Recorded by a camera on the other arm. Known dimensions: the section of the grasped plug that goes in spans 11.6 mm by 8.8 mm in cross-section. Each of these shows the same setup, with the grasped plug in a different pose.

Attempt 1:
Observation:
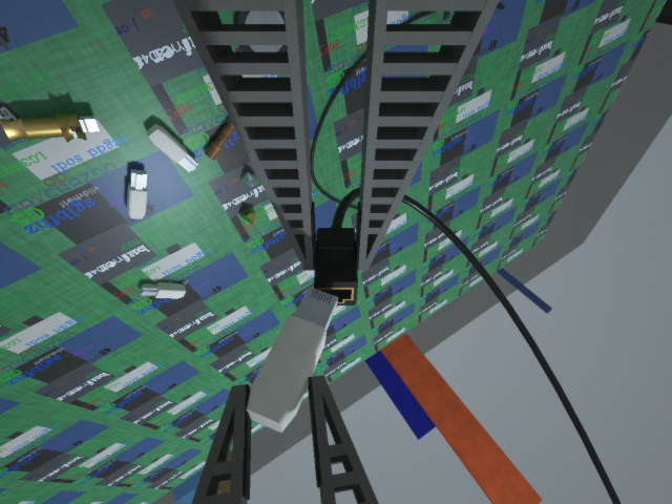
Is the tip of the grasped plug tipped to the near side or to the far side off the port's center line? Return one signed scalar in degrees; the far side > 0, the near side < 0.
1

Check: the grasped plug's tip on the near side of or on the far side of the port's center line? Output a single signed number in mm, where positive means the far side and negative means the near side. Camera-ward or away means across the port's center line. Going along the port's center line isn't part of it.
-1.4

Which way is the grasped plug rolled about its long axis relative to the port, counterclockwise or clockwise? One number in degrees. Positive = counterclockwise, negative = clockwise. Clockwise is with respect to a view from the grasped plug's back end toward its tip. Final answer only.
-5

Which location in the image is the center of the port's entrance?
[335, 294]

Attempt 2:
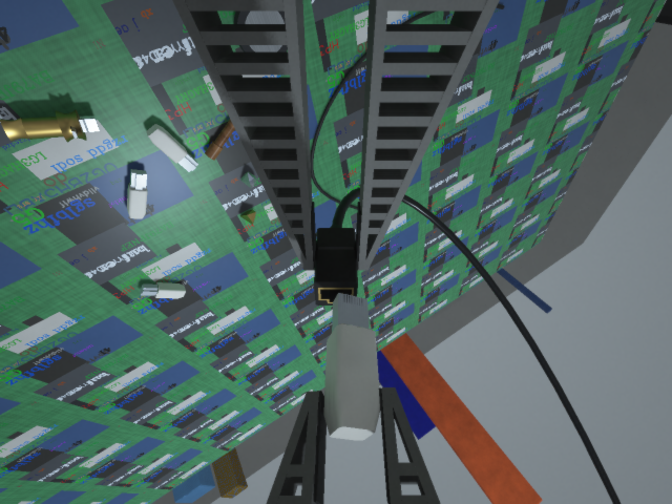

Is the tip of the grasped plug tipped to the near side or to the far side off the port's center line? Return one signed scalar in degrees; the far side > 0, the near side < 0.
2

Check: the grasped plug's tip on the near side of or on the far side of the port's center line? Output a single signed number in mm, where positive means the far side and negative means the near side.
0.8

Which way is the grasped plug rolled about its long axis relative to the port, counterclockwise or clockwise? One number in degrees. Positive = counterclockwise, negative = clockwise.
-19

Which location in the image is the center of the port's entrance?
[335, 294]

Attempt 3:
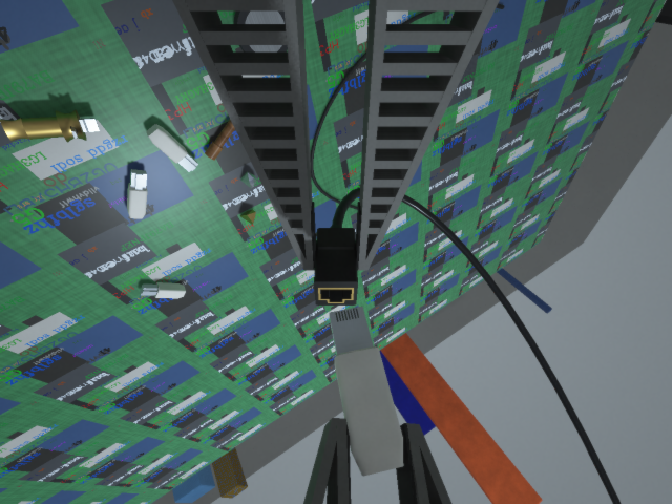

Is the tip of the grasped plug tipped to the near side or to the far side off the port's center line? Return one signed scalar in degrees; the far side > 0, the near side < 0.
-8

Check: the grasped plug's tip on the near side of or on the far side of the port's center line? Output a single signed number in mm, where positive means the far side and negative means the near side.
-6.3

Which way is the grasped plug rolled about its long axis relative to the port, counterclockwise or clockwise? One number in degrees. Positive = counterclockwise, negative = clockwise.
2

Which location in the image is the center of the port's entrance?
[335, 294]

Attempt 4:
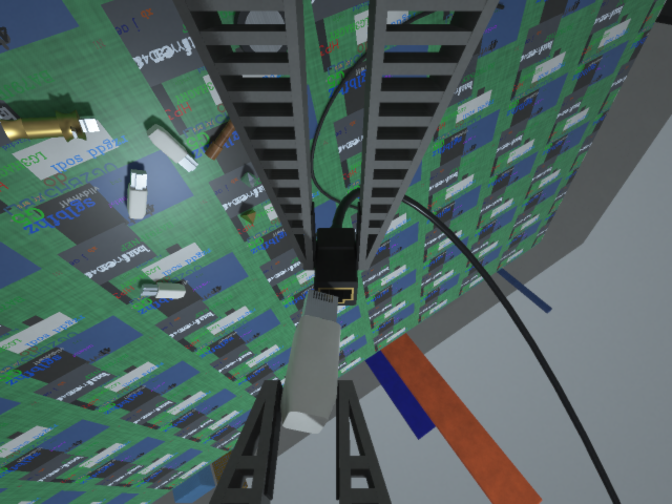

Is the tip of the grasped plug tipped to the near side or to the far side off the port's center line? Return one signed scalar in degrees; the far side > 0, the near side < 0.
9

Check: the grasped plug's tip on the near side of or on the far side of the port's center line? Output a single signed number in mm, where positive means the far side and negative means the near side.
0.4

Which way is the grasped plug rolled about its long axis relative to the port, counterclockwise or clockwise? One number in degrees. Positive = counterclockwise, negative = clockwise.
-18

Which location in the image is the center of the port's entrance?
[335, 294]

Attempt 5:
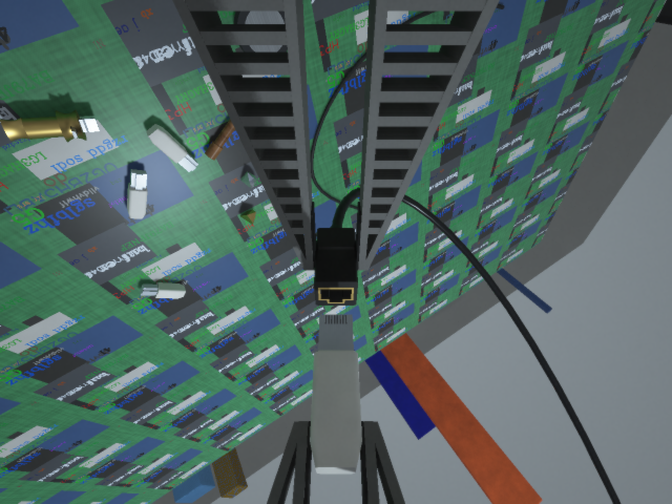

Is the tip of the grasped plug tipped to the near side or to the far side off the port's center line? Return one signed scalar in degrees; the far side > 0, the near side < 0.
0

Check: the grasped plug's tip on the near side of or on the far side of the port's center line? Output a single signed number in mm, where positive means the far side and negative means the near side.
0.0

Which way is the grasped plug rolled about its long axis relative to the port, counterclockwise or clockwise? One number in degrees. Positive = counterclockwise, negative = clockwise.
0

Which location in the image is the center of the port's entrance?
[335, 294]

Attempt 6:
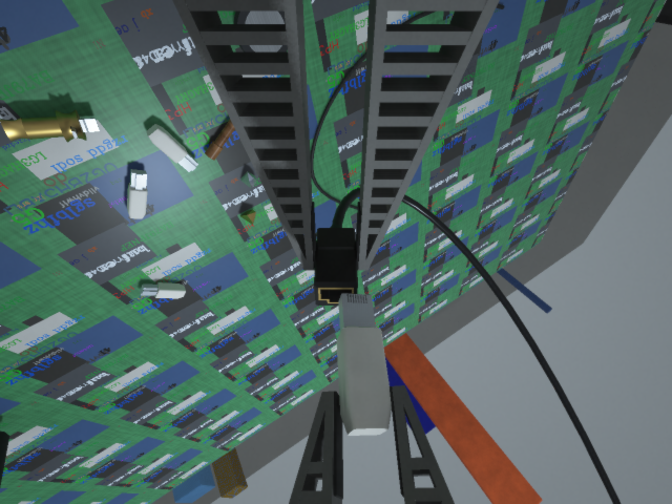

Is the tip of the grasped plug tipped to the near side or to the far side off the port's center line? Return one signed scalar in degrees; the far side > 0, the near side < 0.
-4

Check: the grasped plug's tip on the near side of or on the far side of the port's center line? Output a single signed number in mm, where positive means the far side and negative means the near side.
1.9

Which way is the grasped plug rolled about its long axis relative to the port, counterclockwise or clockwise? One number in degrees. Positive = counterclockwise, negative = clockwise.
-10

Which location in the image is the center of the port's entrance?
[335, 294]

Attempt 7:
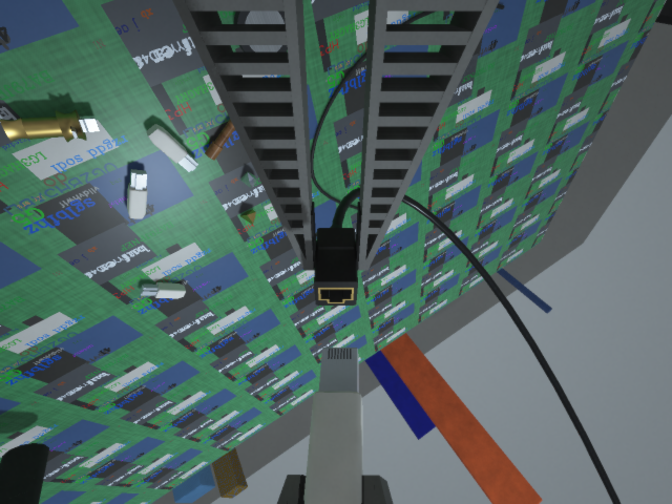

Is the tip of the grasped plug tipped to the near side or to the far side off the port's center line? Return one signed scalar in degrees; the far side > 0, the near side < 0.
0

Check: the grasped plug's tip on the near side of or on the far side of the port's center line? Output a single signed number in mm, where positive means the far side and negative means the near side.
-0.3

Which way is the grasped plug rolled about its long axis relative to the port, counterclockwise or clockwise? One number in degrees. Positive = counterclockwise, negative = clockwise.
6

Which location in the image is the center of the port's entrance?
[335, 294]

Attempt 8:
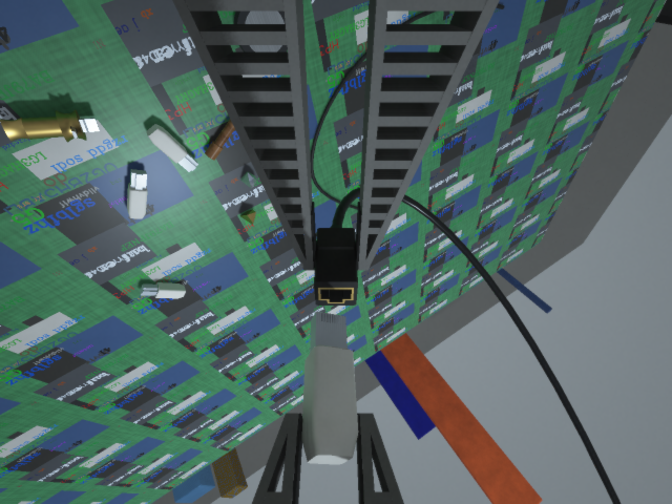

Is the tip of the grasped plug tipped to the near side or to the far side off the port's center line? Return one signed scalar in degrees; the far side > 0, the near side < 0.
1

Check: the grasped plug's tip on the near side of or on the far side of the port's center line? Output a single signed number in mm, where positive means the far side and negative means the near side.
4.3

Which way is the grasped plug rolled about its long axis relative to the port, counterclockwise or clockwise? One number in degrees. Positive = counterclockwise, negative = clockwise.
-20

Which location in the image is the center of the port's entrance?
[335, 294]
